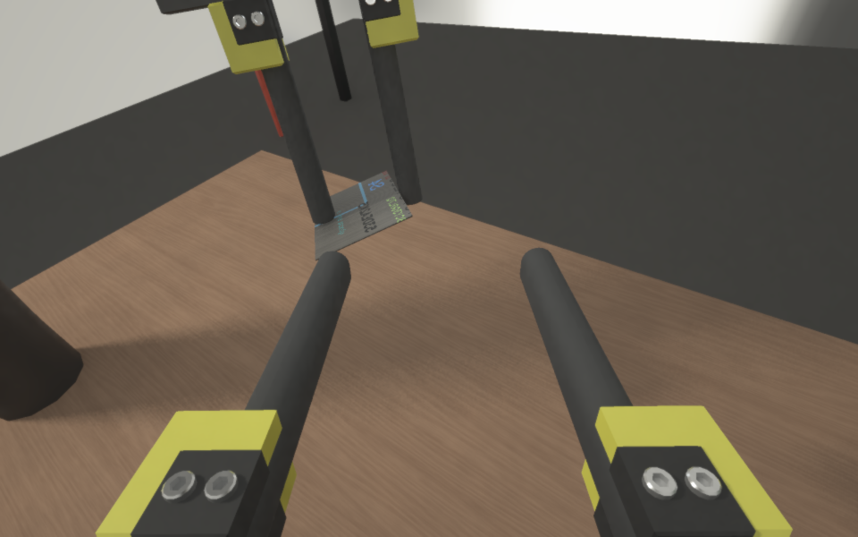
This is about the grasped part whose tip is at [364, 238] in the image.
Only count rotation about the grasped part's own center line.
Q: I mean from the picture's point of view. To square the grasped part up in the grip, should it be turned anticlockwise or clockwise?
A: Clockwise

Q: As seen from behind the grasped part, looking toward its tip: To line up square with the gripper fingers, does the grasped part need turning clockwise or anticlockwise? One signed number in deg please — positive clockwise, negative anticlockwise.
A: -11.2
